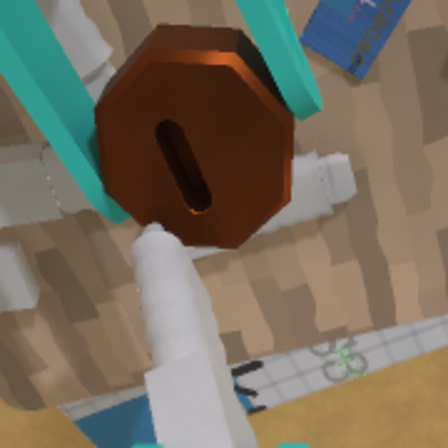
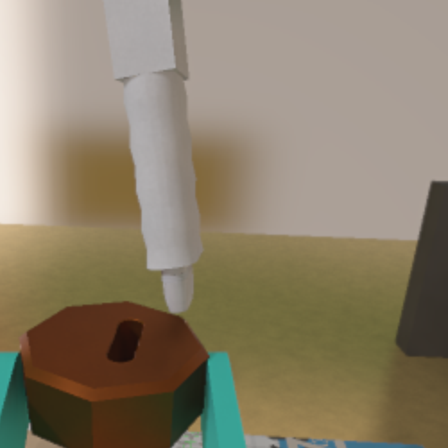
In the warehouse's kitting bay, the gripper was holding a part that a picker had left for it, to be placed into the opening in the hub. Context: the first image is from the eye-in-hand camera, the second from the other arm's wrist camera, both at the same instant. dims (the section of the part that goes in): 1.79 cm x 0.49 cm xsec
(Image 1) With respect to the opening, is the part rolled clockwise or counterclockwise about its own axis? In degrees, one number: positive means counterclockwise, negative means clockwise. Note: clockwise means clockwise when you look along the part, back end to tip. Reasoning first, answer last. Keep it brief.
Across its tip, its midline runs from (156, 255) to (173, 248)
Matched to the opening, that would run from (156, 255) to (173, 247)
So it's rolled about 1° clockwise
Answer: -1
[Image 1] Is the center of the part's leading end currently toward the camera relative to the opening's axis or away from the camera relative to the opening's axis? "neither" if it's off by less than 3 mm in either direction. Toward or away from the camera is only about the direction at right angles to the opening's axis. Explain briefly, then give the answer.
Image 1: tip at (165, 251), opening at (183, 168)
Image 2: tip at (181, 304), opening at (126, 339)
Let g be the gap along the axis, d the offset away from image 1's camera, and s the offset to the right in image 1
s ≈ 0.6 mm
In image 1 it looks 16.6 mm out along the axis: 0.41 g + 0.91 d = 16.6
In image 2 it looks 7.9 mm out along the axis: 0.87 g + 0.32 d + 0.37 s = 7.9
Solving: g = 2.5 mm, d = 17.1 mm
Answer: away
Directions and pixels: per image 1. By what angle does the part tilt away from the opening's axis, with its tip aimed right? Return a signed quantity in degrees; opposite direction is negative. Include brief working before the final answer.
Tip at (165, 251)
50 mm back along its center line: (206, 421)
If it were straight, that would be at (126, 399)
The difference has a component of 83.2 px right
At about 6.01 px/mm, that's 83.2 / 6.01 = 13.8 mm
Its back end leans asin(13.8 / 50) = 16° that way, so its tip points left
Answer: -16
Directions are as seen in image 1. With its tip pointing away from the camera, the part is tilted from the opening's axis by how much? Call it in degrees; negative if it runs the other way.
-2
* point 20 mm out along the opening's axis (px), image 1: (171, 215)
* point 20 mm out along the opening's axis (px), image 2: (126, 247)
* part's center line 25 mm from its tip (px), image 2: (167, 187)
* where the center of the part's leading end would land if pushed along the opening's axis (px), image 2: (181, 314)
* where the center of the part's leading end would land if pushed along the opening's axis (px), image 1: (166, 245)
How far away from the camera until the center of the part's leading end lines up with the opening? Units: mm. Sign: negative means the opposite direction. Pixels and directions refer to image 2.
-12.2
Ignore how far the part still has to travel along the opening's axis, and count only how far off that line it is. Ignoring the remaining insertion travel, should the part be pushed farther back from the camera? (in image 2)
No.
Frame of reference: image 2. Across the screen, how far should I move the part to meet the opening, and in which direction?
11.8 mm to the left
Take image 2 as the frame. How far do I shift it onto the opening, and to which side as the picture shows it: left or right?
11.8 mm to the left
